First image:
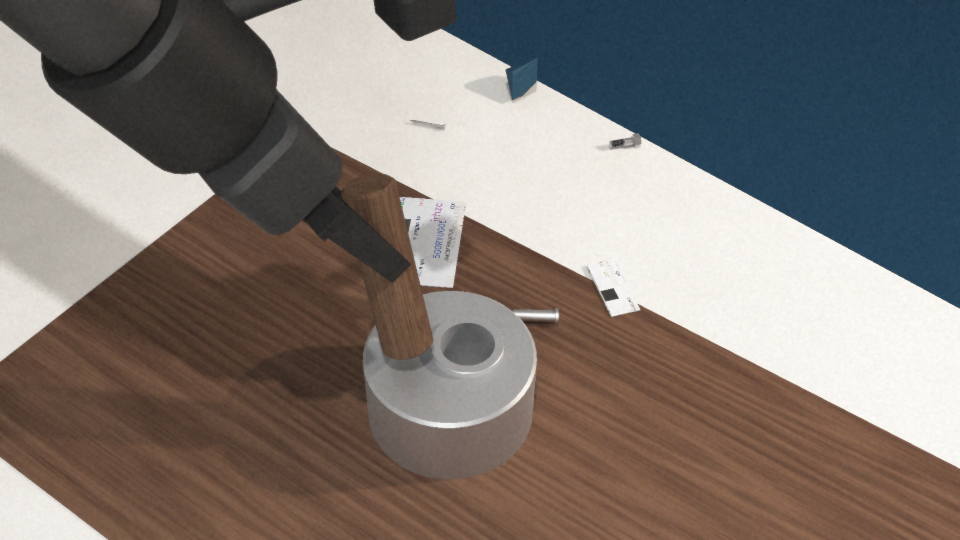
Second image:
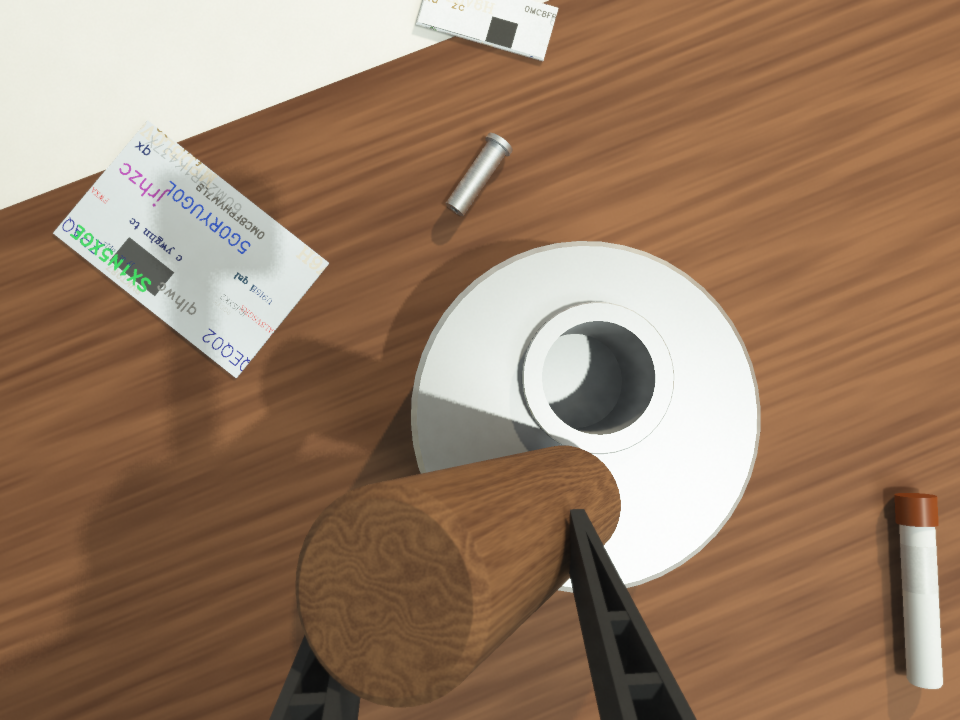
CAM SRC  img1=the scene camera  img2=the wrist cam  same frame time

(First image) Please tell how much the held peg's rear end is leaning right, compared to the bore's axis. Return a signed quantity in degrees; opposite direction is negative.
-10
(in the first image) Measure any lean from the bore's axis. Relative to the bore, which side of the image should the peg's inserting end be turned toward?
Left
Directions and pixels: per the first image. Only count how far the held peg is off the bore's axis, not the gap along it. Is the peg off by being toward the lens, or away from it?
Toward the lens, 7.5 mm.
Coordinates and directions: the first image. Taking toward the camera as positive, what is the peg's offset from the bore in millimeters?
7.5 mm
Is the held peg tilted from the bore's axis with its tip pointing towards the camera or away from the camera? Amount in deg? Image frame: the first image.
19° towards
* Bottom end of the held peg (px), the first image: (408, 347)
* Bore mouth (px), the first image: (467, 343)
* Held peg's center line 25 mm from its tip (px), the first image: (399, 310)
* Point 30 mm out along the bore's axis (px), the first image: (467, 310)
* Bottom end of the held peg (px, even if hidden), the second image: (566, 501)
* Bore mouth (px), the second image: (598, 377)
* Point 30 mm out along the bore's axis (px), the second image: (621, 374)
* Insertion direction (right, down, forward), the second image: [-0.02, 0.05, 1.00]
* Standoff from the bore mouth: 8.2 mm
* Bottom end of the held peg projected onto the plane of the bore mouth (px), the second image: (562, 496)
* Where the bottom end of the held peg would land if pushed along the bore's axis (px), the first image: (408, 355)
